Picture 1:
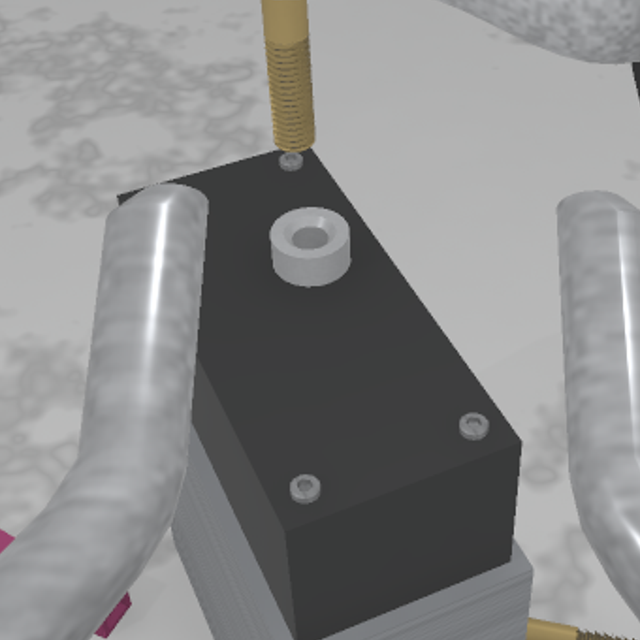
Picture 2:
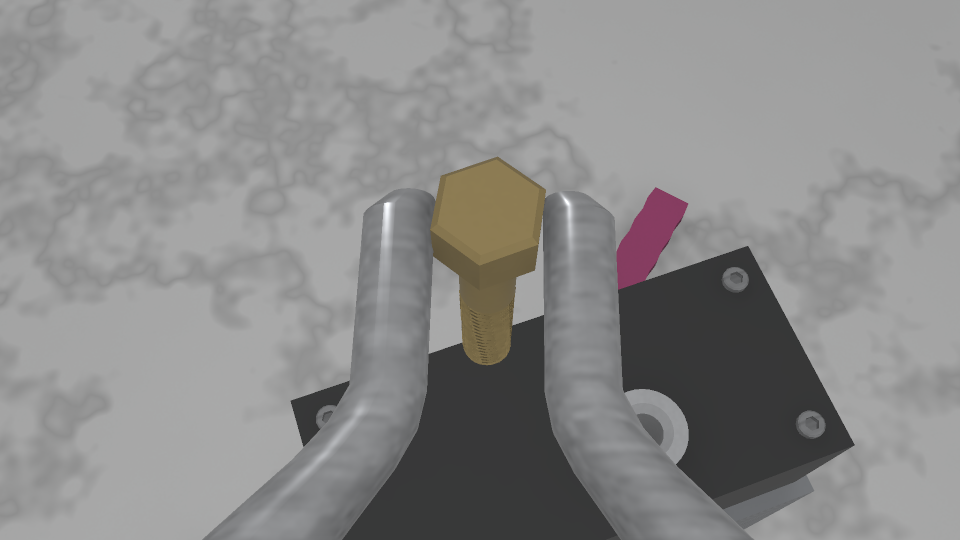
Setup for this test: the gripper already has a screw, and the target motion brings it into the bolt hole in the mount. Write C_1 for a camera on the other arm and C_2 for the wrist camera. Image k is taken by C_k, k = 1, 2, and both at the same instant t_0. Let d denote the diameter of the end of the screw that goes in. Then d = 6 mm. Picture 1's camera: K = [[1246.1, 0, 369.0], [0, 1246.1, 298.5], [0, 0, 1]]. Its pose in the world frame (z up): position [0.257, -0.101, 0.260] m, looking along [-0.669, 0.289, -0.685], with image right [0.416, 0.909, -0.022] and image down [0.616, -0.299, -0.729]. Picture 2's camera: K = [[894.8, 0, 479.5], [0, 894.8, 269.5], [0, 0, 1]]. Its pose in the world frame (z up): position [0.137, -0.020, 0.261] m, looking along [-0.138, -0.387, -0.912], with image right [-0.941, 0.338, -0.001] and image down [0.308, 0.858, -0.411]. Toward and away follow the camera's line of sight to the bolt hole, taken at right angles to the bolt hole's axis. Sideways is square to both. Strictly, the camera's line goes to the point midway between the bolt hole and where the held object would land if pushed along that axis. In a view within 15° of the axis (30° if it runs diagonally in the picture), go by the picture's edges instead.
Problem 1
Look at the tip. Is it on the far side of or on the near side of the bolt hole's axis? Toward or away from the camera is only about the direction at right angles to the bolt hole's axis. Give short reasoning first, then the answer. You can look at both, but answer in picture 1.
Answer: Picture 1: tip at (294, 140), bolt hole at (309, 232)
Picture 2: tip at (486, 343), bolt hole at (645, 430)
Let g be the gap along the axis, d the offset away from picture 1's camera, and s the offset to the right in picture 1
s ≈ -1.3 mm
In picture 1 it looks 12.8 mm out along the axis: 0.77 g + 0.64 d = 12.8
In picture 2 it looks -21.3 mm across the axis (right is positive): 0.8 d + 0.6 s = -21.3
Solving: g = 37.9 mm, d = -25.6 mm
Final answer: Near side
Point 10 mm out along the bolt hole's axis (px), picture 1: (306, 186)
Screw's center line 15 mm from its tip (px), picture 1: (287, 46)
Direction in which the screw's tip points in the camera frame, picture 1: [0.02, 0.73, 0.68]
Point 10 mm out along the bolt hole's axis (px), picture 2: (656, 414)
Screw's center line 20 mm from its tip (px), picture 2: (487, 276)
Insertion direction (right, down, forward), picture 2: [0.00, 0.41, 0.91]
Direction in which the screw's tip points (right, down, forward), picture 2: [0.00, 0.41, 0.91]
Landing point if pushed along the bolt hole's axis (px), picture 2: (485, 423)
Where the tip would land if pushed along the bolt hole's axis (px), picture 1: (309, 335)
